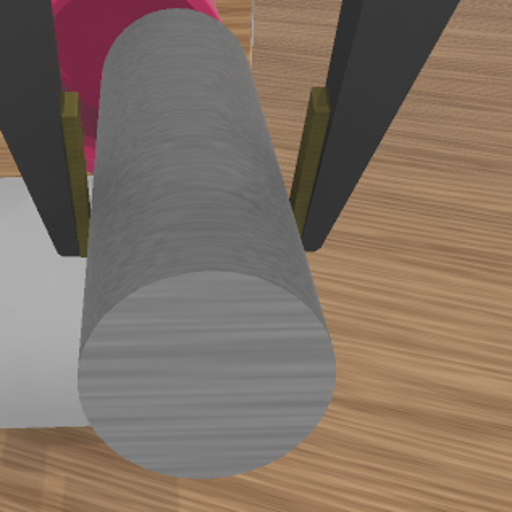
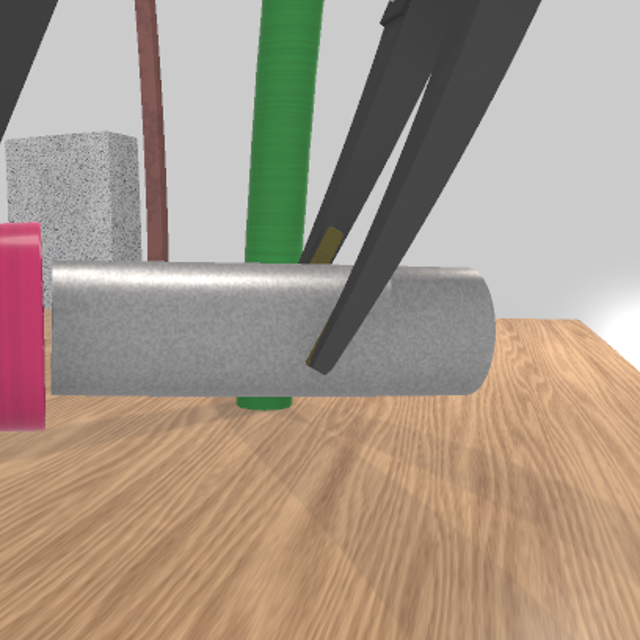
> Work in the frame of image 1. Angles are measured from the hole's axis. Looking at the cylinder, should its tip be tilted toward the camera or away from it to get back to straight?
away
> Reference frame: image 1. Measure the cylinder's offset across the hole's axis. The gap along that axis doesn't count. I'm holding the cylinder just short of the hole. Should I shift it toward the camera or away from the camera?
I should shift it toward the camera.
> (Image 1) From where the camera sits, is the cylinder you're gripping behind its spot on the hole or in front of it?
Behind
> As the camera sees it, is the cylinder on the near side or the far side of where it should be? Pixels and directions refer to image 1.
the far side
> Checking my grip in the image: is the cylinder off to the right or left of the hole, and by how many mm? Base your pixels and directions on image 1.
Right, 10.8 mm
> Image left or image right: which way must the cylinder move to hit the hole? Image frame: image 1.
Image left
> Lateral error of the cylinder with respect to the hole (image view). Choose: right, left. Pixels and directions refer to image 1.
Right
